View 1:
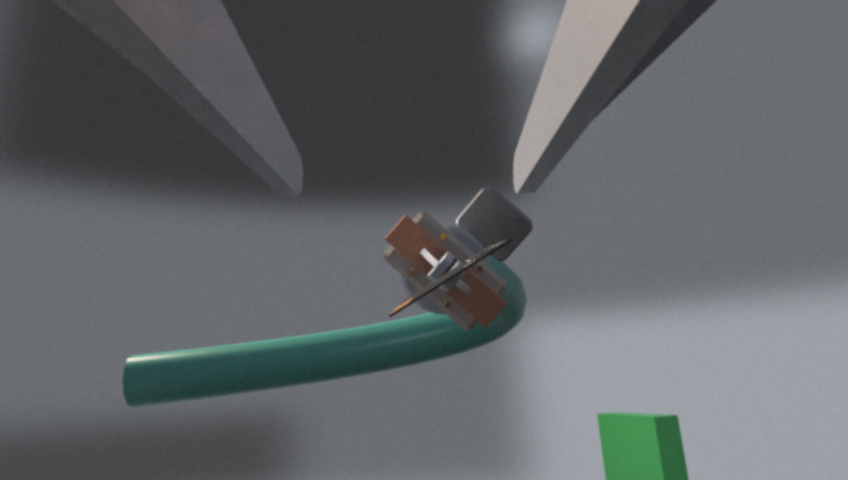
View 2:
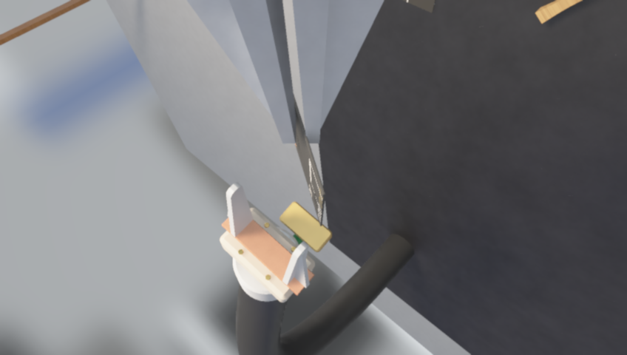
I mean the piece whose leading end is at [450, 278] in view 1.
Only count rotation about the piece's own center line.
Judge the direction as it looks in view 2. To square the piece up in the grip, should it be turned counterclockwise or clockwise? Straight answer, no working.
Clockwise
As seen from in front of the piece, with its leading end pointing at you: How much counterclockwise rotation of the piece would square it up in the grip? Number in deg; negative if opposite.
16.6
